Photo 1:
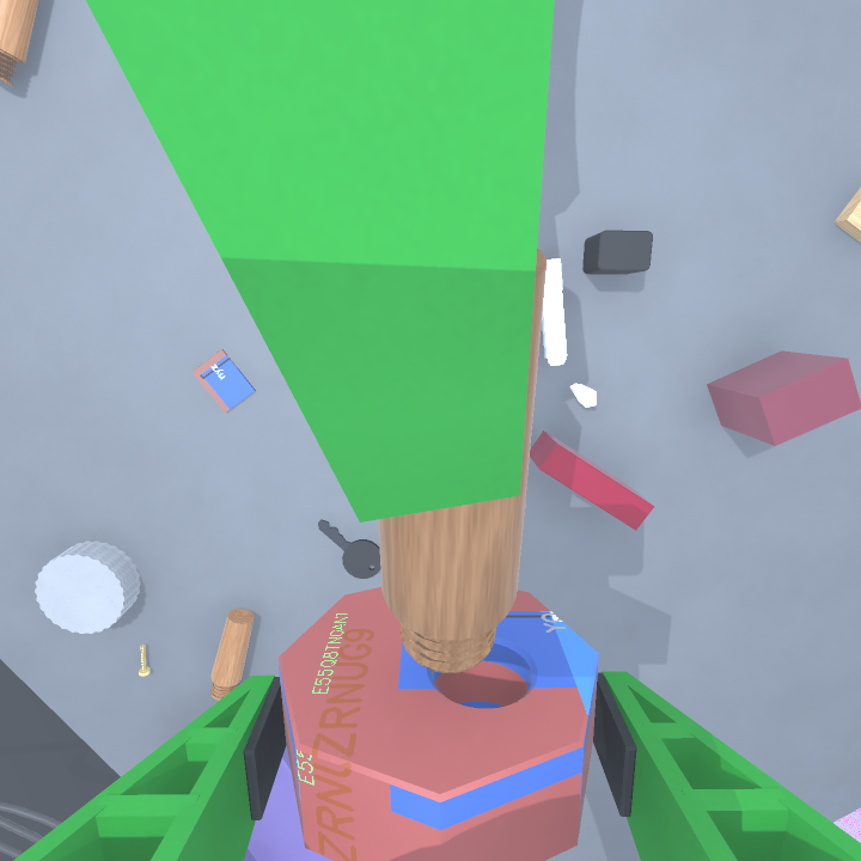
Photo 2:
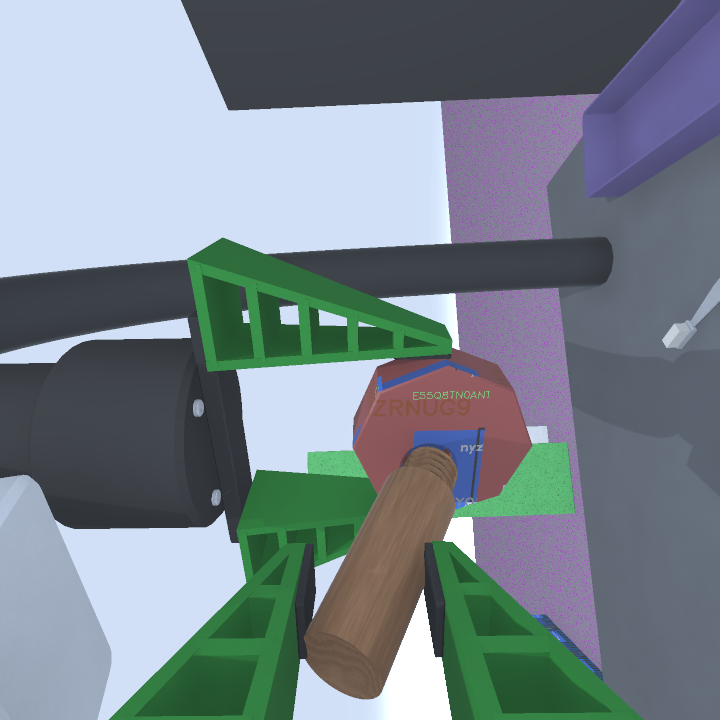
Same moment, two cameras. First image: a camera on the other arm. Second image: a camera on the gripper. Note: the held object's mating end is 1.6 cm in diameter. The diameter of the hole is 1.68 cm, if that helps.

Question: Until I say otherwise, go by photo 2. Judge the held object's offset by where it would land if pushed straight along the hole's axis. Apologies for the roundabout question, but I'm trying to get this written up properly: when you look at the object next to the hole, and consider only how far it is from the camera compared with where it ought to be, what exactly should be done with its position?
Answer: Move it farther from the camera
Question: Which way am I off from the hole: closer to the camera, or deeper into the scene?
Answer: Closer to the camera.
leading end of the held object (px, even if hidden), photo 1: x=448, y=629
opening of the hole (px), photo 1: x=481, y=667
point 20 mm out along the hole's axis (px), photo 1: x=482, y=559
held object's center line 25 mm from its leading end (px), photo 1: x=450, y=526
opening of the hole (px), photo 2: x=428, y=466
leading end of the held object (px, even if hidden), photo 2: x=432, y=467
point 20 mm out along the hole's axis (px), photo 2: x=438, y=512
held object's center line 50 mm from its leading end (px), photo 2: x=366, y=610
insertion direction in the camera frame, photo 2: [0.00, -0.42, 0.91]
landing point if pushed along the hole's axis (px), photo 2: x=429, y=452
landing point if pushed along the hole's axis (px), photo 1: x=448, y=668
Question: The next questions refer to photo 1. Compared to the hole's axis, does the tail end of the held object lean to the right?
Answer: yes
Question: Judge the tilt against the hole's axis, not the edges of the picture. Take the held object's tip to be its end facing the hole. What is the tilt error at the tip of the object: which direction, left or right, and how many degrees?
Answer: Left, 1.7°
